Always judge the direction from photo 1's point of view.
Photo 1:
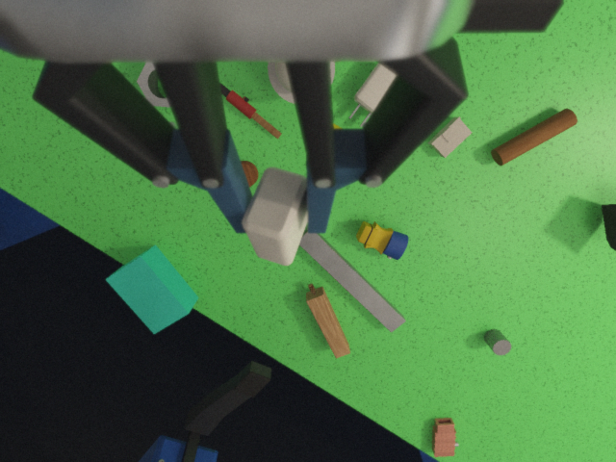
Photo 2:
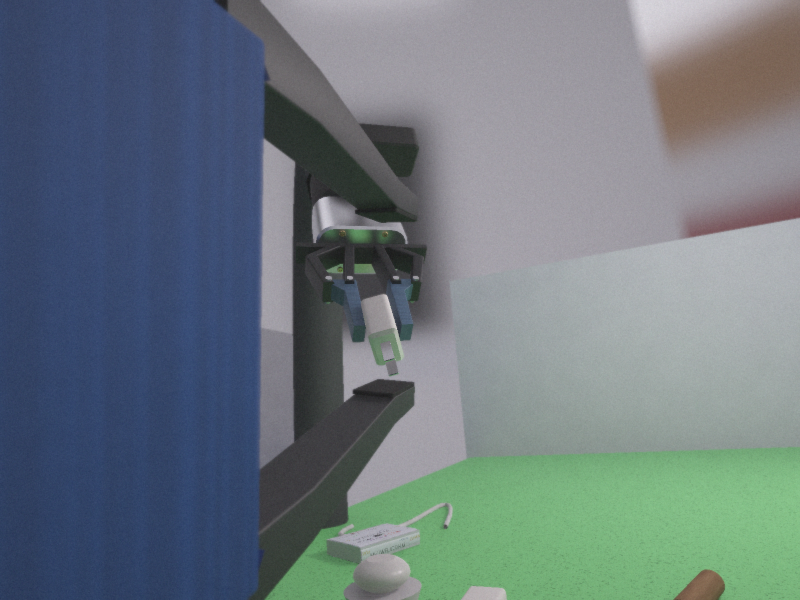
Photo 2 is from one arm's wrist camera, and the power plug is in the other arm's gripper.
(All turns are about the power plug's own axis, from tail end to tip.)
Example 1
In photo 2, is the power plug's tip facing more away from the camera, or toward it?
Toward
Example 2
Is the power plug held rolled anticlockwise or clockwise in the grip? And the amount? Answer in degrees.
18° clockwise
